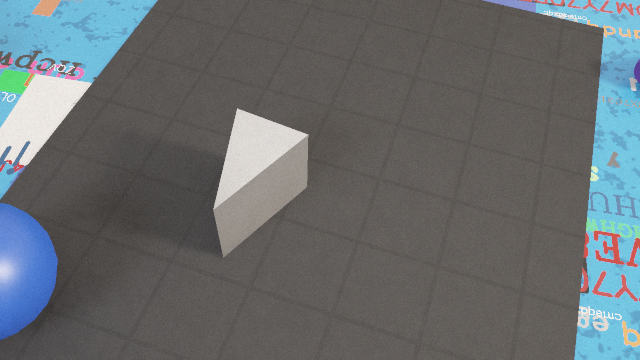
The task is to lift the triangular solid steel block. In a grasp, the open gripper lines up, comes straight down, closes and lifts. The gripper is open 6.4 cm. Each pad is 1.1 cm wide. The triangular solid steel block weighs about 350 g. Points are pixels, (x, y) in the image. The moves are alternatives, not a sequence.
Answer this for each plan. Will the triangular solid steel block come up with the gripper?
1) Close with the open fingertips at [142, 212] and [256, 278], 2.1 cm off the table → No
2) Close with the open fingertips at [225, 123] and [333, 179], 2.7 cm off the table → Yes
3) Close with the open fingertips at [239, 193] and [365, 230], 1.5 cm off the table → No
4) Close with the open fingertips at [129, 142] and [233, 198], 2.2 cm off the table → No
